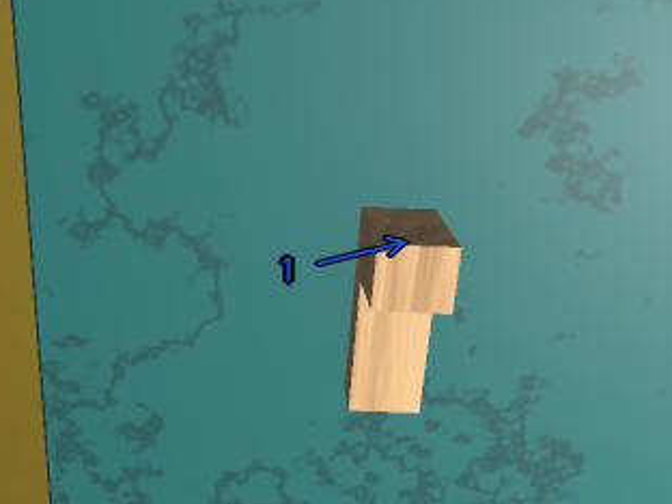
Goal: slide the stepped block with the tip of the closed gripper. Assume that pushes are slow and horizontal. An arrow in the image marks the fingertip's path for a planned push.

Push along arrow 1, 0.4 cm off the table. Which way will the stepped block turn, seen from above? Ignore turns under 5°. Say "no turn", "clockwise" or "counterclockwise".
clockwise
